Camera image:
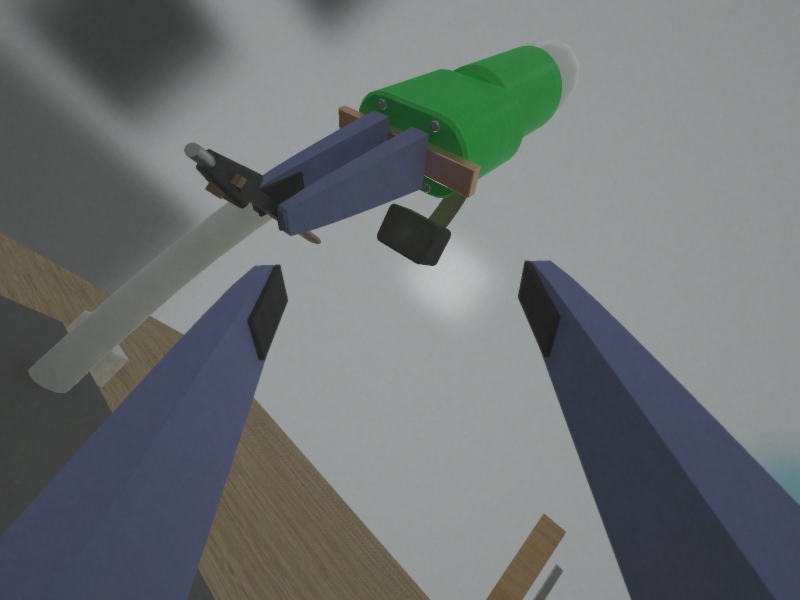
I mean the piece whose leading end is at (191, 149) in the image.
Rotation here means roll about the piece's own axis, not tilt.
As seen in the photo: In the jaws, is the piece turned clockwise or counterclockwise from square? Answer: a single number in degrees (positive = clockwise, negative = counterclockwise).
-5
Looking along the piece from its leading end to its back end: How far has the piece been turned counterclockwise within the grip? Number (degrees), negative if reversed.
5
